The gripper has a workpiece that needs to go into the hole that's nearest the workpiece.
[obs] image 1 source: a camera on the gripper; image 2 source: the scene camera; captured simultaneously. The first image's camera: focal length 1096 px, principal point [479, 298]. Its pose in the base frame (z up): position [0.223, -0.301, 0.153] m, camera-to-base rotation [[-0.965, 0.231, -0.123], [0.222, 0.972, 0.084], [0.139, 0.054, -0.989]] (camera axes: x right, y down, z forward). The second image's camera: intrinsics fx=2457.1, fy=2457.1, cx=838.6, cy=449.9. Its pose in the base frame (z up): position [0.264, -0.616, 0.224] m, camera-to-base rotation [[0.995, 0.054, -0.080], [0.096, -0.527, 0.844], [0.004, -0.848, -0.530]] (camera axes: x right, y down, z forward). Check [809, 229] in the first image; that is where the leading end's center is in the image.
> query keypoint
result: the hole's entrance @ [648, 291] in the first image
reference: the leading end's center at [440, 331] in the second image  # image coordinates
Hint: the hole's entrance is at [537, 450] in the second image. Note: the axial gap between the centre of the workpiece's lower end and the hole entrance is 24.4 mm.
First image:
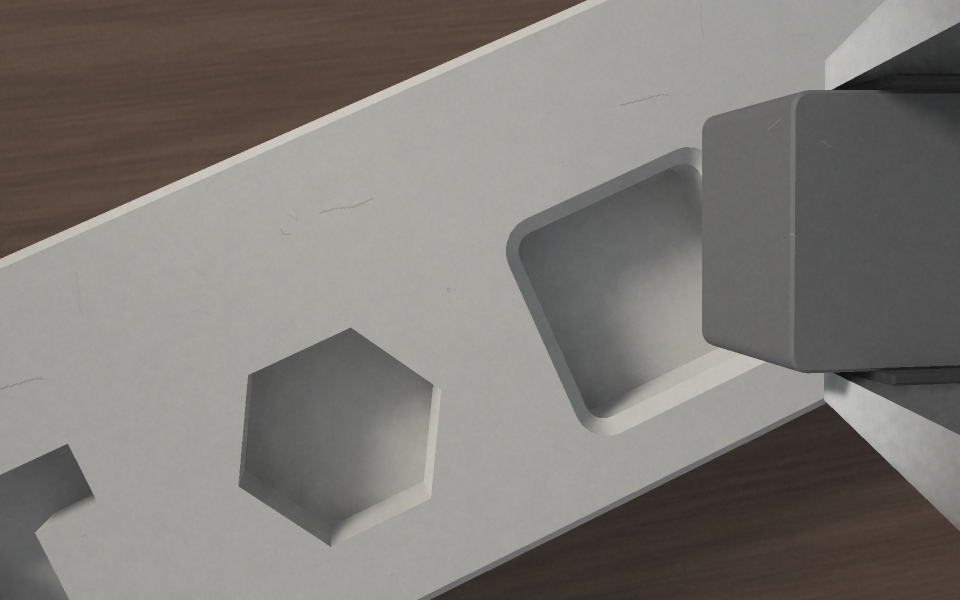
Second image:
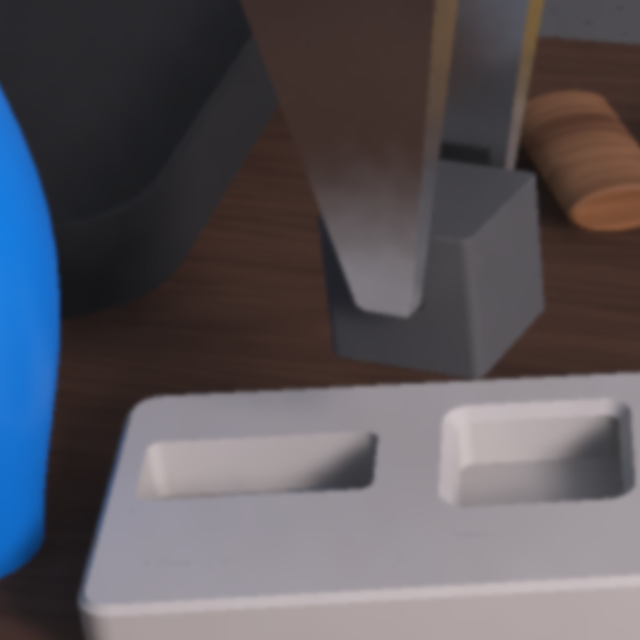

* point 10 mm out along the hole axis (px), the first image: [671, 295]
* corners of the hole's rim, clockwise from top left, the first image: [514, 240], [698, 155], [776, 340], [597, 427]
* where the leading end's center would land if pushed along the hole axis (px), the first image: [729, 231]

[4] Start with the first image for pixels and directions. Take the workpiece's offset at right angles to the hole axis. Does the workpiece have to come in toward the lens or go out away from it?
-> in

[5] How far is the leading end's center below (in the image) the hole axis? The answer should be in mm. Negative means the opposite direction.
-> -9
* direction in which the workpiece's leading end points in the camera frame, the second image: [0.00, 0.86, 0.52]
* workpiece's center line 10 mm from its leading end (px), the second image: [435, 273]

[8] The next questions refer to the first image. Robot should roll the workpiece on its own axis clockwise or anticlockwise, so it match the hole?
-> anticlockwise

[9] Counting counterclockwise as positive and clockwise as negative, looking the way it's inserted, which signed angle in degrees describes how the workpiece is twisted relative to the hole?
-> -24°

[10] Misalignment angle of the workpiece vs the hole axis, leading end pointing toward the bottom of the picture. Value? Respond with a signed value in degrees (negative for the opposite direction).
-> -1
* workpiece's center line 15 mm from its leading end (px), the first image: [878, 230]
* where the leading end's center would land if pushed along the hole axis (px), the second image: [453, 463]

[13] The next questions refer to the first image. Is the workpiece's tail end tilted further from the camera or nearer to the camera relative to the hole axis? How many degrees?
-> 0 degrees
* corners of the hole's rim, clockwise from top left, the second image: [455, 412], [618, 404], [623, 491], [450, 500]

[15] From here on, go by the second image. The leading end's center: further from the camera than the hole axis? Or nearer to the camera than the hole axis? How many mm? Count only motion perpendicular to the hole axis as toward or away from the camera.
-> 2 mm nearer

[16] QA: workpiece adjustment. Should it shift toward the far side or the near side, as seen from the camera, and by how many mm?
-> Far side, 2 mm
